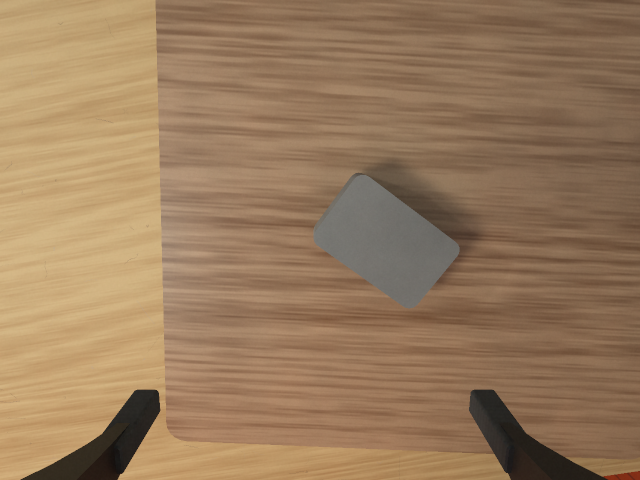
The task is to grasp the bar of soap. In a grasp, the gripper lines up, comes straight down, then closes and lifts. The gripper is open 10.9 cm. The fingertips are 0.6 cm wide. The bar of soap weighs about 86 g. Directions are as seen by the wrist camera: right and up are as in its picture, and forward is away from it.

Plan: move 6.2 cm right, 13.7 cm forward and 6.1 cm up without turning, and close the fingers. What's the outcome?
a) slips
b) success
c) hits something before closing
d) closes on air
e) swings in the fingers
c

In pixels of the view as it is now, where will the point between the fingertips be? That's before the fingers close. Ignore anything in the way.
(408, 233)
